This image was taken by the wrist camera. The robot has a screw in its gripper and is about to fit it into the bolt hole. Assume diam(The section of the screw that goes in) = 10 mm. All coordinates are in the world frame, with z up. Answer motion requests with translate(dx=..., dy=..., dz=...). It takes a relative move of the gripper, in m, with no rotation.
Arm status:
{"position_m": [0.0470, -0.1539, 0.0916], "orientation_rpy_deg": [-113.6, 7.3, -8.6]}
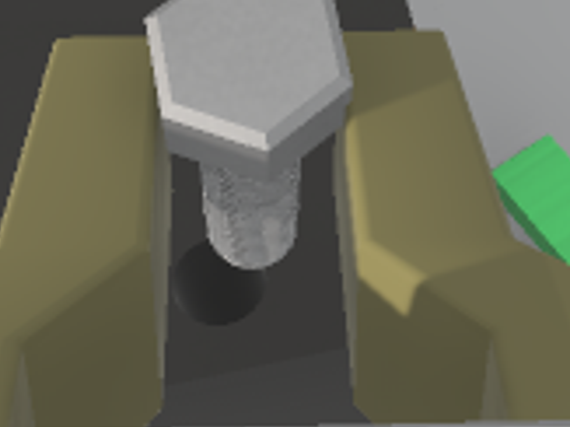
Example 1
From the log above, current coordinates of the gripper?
[0.0470, -0.1539, 0.0916]
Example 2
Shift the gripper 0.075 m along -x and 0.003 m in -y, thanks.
translate(dx=-0.0750, dy=-0.0030, dz=0.0000)
